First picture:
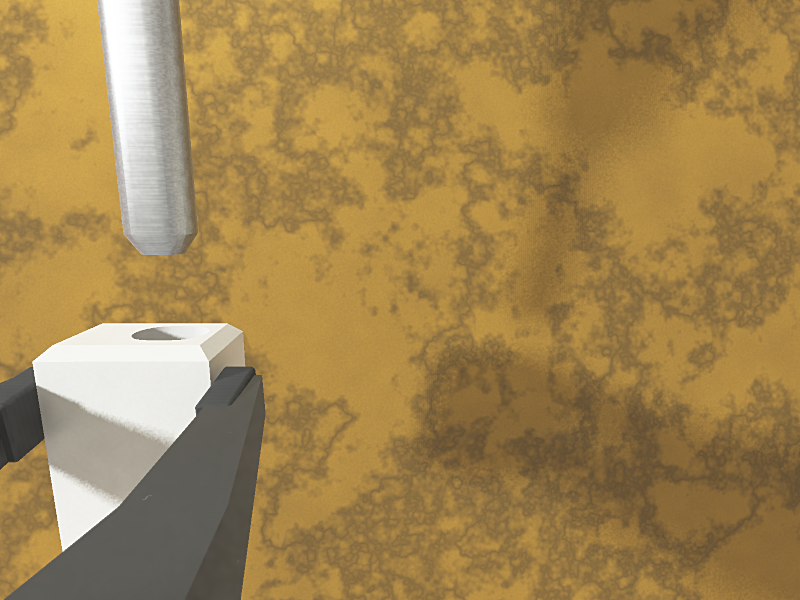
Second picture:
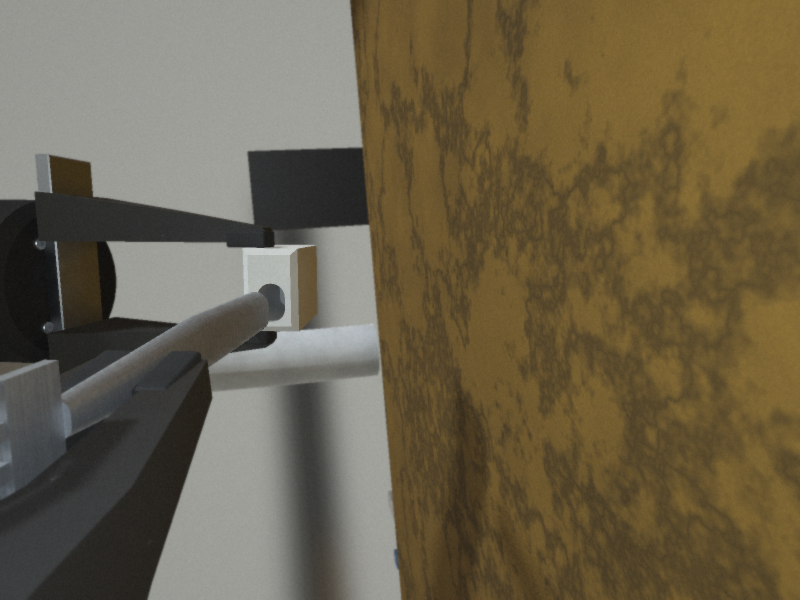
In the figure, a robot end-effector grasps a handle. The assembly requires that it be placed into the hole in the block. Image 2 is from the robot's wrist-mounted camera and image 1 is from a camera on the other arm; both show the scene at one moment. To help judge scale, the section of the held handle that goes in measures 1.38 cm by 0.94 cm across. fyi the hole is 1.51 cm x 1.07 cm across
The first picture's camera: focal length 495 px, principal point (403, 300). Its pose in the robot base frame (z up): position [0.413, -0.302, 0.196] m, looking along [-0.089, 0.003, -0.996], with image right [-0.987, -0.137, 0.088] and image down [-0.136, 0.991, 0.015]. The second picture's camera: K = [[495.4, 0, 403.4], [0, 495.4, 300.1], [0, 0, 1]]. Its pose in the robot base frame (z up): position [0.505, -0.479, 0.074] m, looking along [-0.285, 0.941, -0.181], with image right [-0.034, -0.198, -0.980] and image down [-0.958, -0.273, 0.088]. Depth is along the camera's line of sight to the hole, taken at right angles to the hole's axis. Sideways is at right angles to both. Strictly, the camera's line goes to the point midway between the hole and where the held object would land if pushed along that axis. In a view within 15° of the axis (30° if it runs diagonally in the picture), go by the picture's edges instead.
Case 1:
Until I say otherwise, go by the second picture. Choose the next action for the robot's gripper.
It's lined up and straight, so push it straight in.
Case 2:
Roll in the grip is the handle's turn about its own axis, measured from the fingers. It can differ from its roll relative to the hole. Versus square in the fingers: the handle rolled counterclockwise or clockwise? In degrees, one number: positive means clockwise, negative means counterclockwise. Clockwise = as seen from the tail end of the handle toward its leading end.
0.0
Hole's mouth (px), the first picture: (171, 332)
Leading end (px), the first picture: (163, 253)
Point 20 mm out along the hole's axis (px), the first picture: (161, 235)
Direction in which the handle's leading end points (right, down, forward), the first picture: [0.00, 0.98, 0.21]
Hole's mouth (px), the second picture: (271, 303)
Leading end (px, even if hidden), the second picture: (258, 309)
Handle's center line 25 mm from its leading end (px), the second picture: (234, 323)
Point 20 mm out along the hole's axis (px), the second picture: (255, 311)
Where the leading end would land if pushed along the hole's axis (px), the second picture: (271, 303)
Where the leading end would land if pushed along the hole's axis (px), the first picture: (171, 332)
